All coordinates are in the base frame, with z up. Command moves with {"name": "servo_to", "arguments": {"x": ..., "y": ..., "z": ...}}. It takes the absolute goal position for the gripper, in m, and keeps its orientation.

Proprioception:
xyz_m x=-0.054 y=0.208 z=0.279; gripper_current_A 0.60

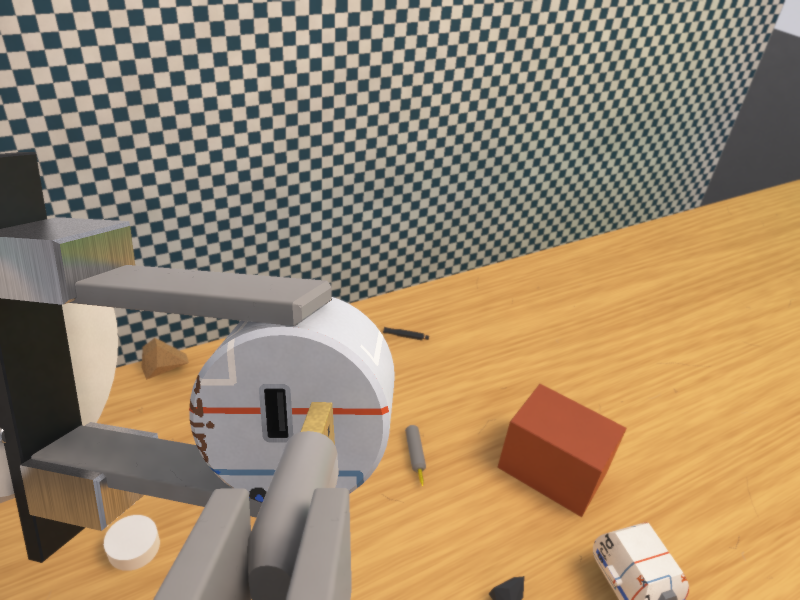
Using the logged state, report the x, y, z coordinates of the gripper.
x=-0.054 y=0.208 z=0.279
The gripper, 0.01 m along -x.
{"name": "servo_to", "arguments": {"x": -0.064, "y": 0.208, "z": 0.279}}
